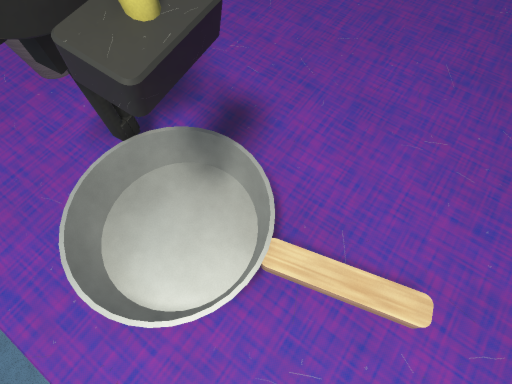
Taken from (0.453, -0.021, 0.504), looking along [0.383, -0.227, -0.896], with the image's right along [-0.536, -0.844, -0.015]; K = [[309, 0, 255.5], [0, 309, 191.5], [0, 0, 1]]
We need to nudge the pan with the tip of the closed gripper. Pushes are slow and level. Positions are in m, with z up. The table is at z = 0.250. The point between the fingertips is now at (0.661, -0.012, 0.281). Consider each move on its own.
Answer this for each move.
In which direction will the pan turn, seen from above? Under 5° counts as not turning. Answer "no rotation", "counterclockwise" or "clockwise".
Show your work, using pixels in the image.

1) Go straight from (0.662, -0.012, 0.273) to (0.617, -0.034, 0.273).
Center of mass: (186, 227)
Path: (129, 136) to (172, 160)
Looking along the push, its line passes 0.042 m left of the center of mass.
Pushing on the left turns it clockwise.
Answer: clockwise

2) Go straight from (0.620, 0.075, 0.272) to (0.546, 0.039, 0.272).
Center of mass: (186, 227)
Path: (49, 220) to (125, 274)
Looking along the push, its line passes 0.054 m right of the center of mass.
Pushing on the right turns it counterclockwise.
Answer: counterclockwise
